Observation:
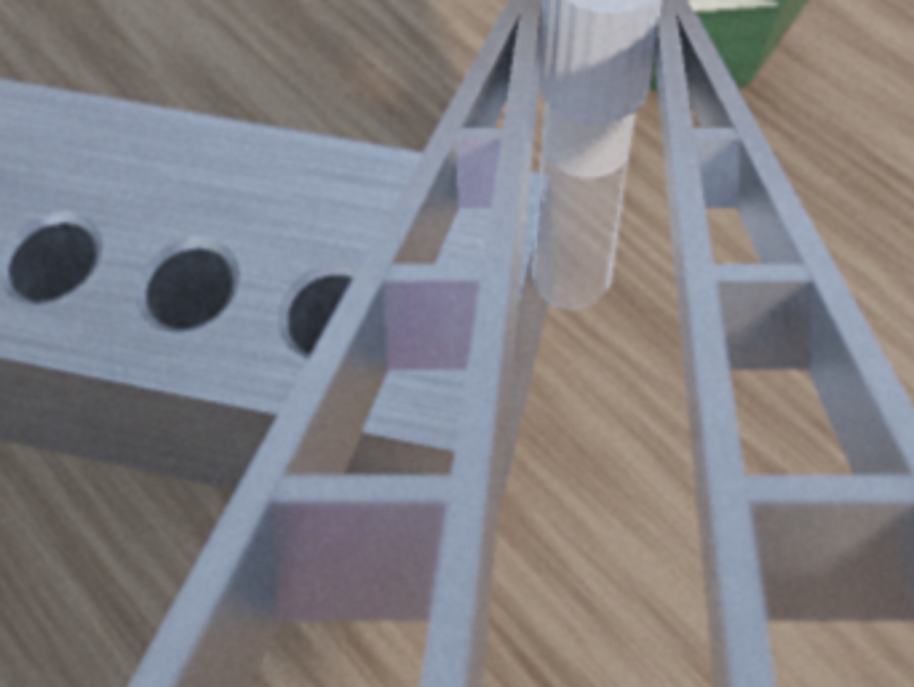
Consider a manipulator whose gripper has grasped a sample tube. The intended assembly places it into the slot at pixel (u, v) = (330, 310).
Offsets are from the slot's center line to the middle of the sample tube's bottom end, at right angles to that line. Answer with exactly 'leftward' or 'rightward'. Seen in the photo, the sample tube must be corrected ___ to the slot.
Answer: leftward
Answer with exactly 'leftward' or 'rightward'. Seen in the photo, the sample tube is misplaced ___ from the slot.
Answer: rightward
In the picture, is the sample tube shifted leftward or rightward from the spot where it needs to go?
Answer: It's shifted rightward.
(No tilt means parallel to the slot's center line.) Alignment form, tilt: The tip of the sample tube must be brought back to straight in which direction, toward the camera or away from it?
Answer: The tip must be brought back 5.9° away from the camera.
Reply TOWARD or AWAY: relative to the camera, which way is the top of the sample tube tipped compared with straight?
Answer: AWAY
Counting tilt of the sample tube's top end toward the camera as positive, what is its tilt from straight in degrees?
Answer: -5.9°
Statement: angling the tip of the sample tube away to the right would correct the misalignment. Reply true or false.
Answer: true
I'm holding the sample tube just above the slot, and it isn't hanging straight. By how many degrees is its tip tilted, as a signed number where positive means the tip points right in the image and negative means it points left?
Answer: -5.9°
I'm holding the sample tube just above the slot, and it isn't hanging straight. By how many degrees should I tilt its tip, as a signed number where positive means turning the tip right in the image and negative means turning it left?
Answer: 5.9°
